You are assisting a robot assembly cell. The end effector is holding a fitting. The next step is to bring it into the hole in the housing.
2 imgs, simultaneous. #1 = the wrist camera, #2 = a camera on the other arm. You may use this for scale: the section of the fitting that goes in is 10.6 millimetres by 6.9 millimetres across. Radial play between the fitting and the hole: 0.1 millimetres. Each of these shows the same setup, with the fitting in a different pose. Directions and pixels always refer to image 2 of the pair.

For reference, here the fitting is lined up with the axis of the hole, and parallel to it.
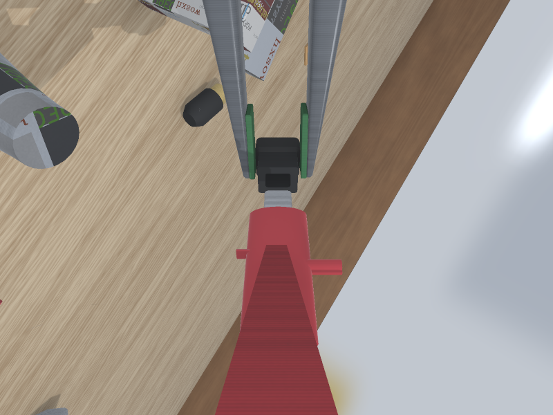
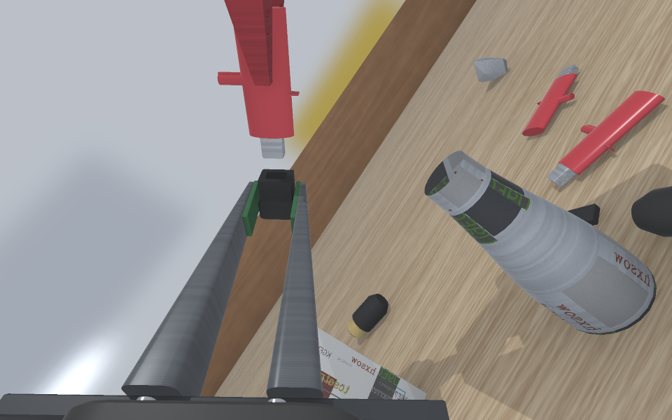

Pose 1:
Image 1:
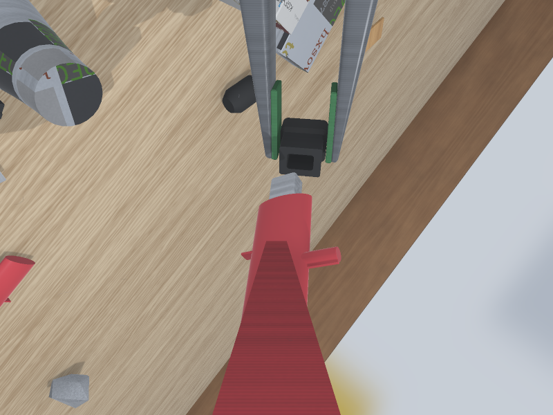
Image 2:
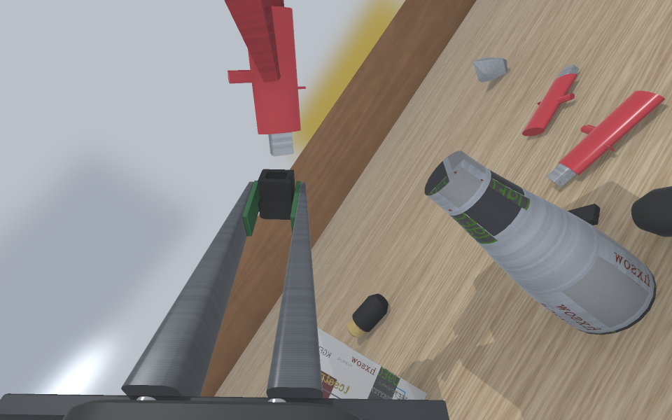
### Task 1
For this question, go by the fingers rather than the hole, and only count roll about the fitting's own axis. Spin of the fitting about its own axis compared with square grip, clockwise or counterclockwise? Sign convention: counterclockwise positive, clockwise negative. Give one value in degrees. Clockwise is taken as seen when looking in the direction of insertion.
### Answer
26.6
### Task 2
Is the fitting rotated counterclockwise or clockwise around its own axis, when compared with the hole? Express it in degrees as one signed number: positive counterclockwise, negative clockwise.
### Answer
26.2
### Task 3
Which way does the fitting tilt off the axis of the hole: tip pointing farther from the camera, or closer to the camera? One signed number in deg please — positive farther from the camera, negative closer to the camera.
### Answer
-13.1
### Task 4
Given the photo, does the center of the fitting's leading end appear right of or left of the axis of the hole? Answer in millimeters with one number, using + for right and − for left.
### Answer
4.0
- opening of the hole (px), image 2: [276, 175]
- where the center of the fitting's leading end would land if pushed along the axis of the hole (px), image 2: [283, 174]
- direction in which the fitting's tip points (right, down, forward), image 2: [0.03, 0.92, 0.38]

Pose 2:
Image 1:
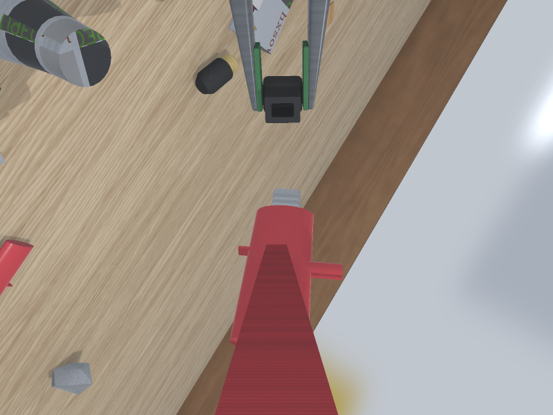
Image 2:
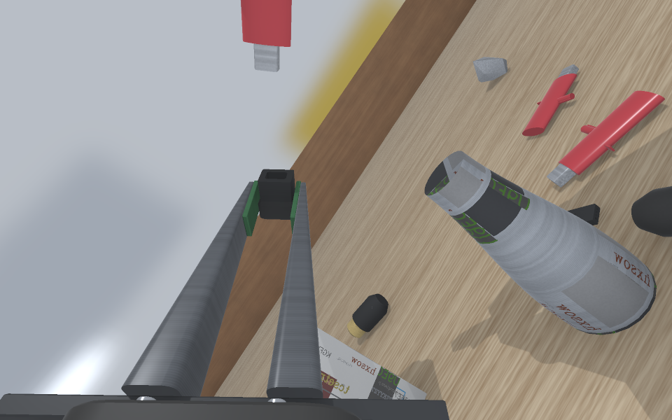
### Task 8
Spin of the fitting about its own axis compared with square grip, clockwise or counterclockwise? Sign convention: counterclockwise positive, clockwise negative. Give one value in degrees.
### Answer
-0.1
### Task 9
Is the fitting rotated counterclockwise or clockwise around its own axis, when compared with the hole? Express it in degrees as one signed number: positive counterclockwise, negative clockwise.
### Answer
-1.2
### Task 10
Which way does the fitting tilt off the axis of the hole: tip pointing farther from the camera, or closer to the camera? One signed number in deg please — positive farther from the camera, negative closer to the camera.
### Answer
-0.3
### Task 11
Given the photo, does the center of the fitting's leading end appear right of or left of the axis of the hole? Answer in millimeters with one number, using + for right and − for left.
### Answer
1.1
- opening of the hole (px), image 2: [276, 175]
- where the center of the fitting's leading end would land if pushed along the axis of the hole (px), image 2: [277, 163]
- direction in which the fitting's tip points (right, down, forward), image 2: [-0.10, 0.83, 0.56]

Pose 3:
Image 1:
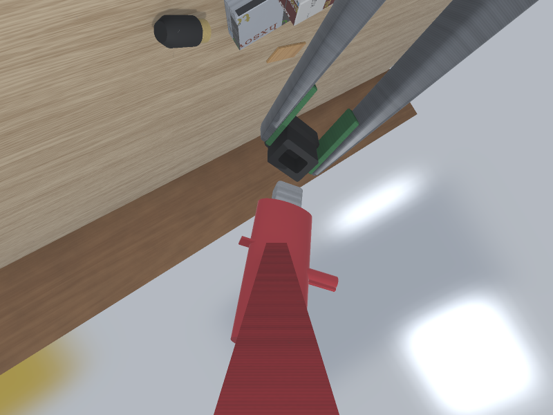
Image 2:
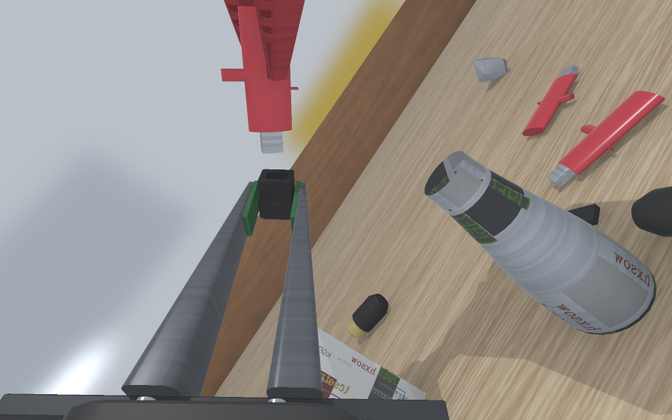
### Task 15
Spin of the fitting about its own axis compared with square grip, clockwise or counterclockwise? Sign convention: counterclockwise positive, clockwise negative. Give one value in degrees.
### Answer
-20.9
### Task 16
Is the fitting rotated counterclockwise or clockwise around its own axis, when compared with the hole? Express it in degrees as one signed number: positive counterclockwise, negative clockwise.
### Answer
19.0
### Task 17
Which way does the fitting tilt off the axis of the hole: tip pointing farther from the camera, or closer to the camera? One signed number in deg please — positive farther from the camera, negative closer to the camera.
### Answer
-8.1
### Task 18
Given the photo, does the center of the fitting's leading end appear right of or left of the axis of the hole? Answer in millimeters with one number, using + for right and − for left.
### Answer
-0.8
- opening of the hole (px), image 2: [276, 175]
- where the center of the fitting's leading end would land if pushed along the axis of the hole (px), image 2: [274, 169]
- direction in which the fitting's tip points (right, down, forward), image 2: [-0.03, 0.89, 0.45]

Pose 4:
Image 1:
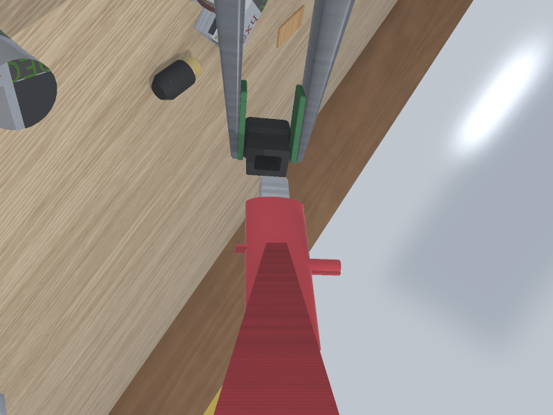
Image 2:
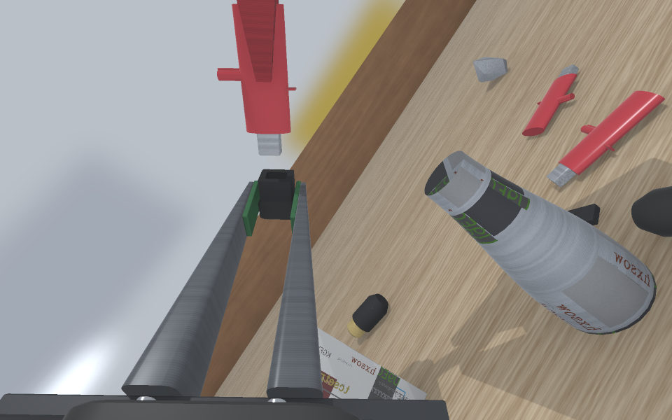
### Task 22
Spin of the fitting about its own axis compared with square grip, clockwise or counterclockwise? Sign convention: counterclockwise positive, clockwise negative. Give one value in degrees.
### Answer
-8.2
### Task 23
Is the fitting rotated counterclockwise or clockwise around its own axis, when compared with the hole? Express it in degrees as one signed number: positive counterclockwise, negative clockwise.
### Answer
-0.7
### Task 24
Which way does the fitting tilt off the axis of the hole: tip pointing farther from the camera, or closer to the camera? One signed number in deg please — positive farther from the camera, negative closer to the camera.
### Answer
-8.3
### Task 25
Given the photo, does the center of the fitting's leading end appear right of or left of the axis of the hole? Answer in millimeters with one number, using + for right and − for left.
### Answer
-1.6
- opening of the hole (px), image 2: [276, 175]
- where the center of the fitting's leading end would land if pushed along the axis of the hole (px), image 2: [273, 175]
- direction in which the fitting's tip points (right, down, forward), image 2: [-0.01, 0.89, 0.45]

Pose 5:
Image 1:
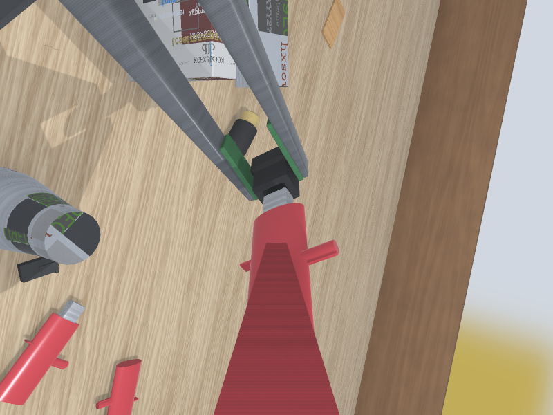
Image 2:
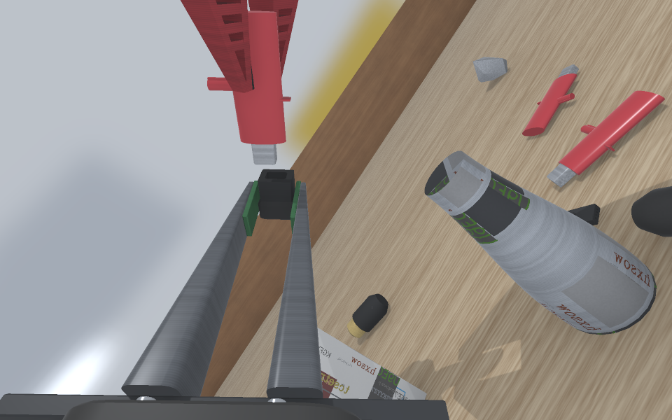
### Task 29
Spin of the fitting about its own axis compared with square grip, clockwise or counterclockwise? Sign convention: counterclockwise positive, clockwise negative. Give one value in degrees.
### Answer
29.0
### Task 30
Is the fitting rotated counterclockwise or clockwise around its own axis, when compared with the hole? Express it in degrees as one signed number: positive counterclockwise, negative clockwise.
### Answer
1.0
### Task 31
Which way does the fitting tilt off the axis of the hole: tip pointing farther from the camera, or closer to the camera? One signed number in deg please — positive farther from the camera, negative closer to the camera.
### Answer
-0.1
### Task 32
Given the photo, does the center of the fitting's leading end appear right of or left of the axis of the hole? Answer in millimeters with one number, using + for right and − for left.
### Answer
-4.3
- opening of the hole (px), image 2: [276, 175]
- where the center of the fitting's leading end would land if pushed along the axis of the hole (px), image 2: [268, 179]
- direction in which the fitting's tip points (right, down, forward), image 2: [-0.02, 0.82, 0.58]
